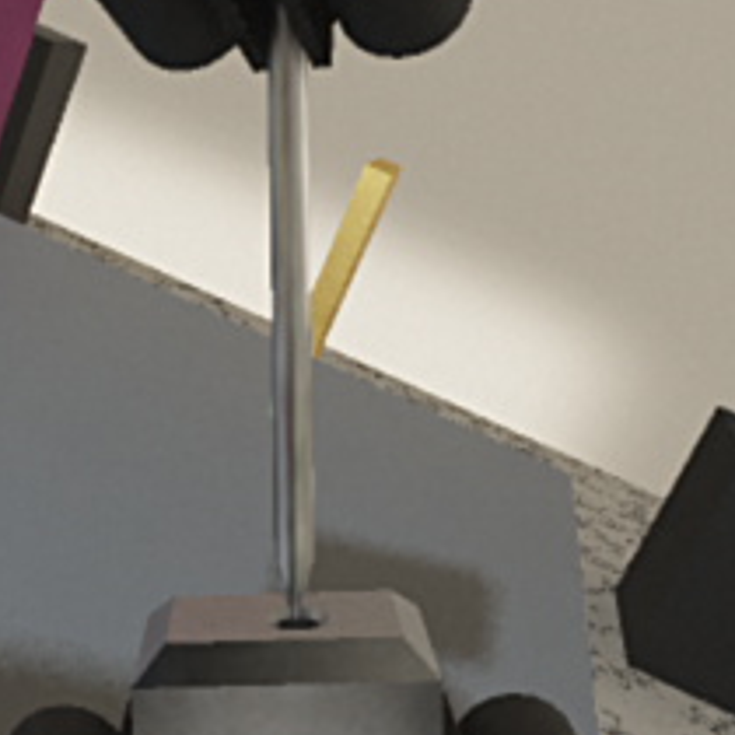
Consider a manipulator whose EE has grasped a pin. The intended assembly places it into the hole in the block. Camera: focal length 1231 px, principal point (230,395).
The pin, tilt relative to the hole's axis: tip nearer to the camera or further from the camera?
nearer
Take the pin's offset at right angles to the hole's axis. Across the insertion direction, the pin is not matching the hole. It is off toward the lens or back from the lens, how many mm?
Toward the lens, 1.5 mm.
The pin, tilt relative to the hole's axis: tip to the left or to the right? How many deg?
left, 1°
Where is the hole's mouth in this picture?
(297,618)
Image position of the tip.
(294,618)
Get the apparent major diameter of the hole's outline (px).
47 px
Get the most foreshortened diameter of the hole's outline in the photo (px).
18 px
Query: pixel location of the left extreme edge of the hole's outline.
(273,618)
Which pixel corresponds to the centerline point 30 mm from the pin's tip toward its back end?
(288,164)
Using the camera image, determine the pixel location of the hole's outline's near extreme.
(297,627)
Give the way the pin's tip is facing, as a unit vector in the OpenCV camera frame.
[0.02, 1.00, 0.05]
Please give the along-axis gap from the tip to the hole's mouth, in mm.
0.6 mm
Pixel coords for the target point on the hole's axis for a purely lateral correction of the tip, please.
(297,609)
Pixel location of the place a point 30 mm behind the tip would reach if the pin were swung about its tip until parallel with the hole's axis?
(279,160)
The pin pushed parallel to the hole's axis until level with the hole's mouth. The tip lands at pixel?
(294,627)
